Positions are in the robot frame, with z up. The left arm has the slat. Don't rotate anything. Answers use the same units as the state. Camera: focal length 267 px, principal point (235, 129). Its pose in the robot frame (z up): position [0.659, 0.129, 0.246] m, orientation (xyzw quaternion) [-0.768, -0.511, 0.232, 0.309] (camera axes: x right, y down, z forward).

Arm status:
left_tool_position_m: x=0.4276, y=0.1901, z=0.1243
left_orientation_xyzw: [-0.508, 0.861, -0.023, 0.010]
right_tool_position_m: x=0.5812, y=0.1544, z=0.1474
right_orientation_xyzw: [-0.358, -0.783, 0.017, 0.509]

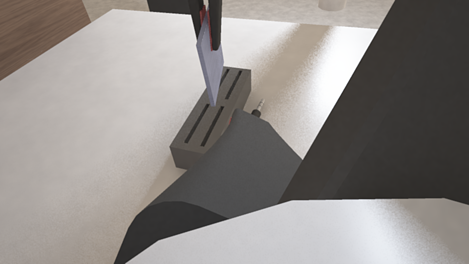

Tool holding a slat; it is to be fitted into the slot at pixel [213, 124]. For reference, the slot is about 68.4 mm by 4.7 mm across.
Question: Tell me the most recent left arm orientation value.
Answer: [-0.508, 0.861, -0.023, 0.010]
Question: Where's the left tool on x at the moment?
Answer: 0.4276 m
